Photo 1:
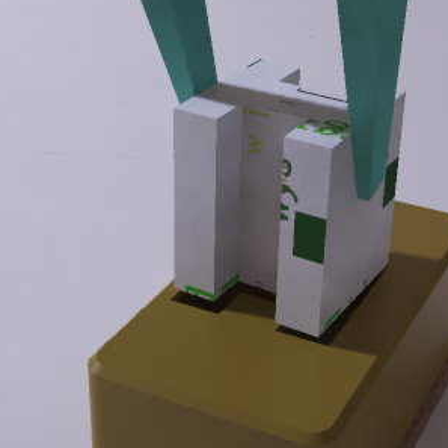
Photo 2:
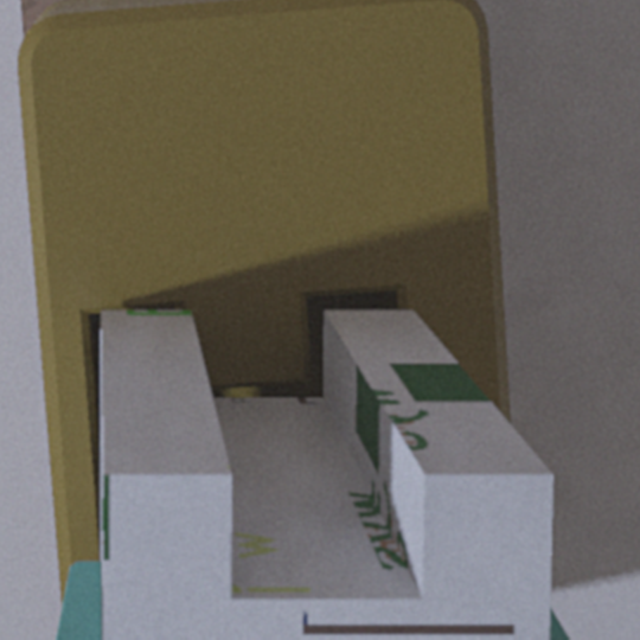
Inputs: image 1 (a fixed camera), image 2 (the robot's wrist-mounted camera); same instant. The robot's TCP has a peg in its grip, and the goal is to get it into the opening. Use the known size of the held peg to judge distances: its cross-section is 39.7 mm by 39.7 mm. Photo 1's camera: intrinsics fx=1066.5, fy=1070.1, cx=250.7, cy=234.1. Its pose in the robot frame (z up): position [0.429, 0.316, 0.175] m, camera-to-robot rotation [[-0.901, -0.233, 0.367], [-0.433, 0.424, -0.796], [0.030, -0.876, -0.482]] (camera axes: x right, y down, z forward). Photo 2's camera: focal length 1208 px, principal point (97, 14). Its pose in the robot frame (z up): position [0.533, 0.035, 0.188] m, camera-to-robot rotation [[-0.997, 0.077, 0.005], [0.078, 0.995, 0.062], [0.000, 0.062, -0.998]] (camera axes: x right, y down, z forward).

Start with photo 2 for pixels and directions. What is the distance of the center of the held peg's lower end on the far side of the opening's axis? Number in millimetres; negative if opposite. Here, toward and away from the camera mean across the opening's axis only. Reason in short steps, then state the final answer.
Photo 2: leading end at (256, 462), opening at (254, 455)
Photo 1: leading end at (283, 275), opening at (283, 281)
Let g be the gap along the axis, d the offset away from photo 2's camera, and s the offset to the right in photo 2
s ≈ 0.0 mm
In photo 2 it looks 0.8 mm out along the axis: 0.42 g + 0.91 d = 0.8
In photo 1 it looks 1.6 mm out along the axis: 0.85 g - 0.51 d - 0.09 s = 1.6
Solving: g = 1.9 mm, d = 0.0 mm
Answer: 0.0
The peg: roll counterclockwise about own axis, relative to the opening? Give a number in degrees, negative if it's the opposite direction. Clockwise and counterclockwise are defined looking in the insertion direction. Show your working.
Across its leading end, its midline runs from (101, 462) to (410, 462)
Matched to the opening, that would run from (101, 473) to (410, 450)
So it's rolled about 4° clockwise
Answer: -4
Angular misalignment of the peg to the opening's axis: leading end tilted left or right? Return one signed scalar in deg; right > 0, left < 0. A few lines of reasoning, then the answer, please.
Leading end at (256, 462)
30 mm back along its center line: (293, 587)
If it were straight, that would be at (293, 587)
The difference has a component of 0.0 px right
At about 9.66 px/mm, that's 0.0 / 9.66 = 0.0 mm
Its back end leans asin(0.0 / 30) = 0° that way
Answer: 0
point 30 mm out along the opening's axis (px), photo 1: (289, 174)
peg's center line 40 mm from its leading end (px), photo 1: (291, 128)
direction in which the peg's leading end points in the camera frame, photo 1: [-0.03, 0.88, 0.48]
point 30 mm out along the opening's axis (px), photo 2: (291, 577)
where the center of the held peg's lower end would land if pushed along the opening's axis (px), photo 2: (254, 456)
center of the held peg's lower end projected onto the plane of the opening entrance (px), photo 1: (283, 281)
